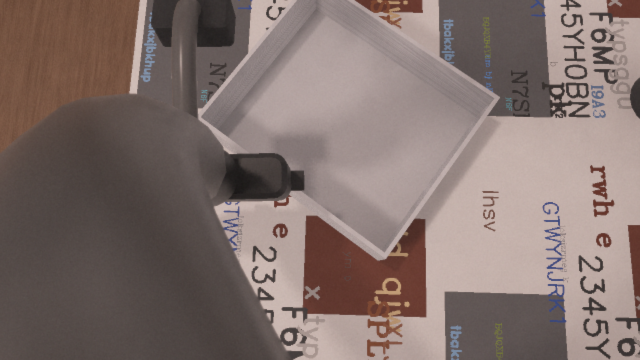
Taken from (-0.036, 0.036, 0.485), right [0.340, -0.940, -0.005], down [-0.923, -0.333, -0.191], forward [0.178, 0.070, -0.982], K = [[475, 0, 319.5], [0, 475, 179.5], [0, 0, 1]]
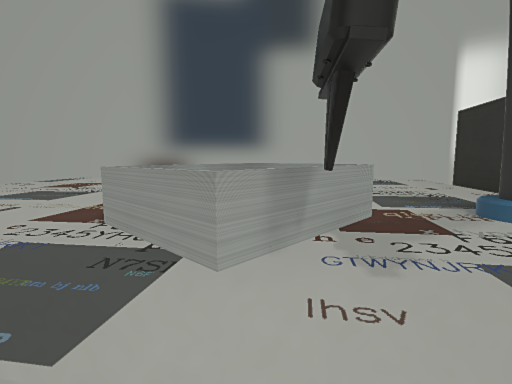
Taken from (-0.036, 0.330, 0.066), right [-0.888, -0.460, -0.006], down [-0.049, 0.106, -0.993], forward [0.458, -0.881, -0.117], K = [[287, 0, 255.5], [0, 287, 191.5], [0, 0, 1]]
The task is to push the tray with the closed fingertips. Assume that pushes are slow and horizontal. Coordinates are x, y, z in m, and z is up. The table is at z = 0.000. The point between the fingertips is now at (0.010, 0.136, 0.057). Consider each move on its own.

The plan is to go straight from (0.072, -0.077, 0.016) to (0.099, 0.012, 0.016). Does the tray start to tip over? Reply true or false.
false

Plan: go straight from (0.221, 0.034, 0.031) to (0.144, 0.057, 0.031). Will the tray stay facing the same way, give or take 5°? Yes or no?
Yes

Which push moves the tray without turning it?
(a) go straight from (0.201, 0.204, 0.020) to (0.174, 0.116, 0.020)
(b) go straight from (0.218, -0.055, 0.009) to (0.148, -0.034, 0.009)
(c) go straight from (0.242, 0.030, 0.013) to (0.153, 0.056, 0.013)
(c)
